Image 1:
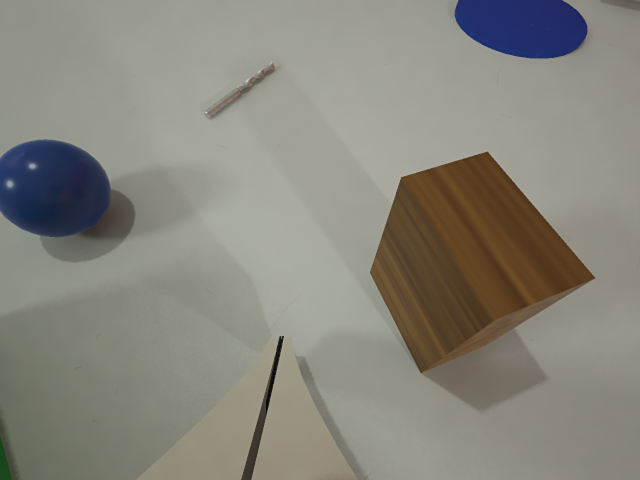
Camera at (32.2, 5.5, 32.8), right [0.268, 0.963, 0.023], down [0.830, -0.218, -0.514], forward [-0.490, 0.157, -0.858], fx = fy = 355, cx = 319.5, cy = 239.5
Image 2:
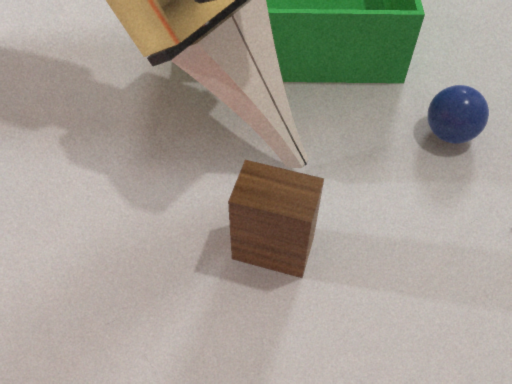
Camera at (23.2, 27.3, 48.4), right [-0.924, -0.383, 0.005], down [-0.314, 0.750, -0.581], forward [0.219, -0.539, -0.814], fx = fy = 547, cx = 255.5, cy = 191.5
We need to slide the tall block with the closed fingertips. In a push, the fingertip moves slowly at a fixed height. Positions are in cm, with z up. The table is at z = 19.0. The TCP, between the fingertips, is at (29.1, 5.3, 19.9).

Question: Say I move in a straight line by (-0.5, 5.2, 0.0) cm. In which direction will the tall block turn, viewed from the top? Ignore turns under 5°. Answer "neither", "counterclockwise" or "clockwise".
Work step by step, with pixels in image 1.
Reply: The push goes from (282, 356) to (412, 305).
In image 1, it goes mostly right.
The center of mass is at (450, 274). Projected to the push's height, it's at (431, 298).
The push's line passes through the center of mass.
Pushing right, through the center of mass, slides it with almost no turn.
Answer: neither

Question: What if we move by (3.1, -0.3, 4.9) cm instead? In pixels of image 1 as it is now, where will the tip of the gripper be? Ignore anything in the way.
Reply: (282, 459)

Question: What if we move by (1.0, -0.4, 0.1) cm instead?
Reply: (276, 387)
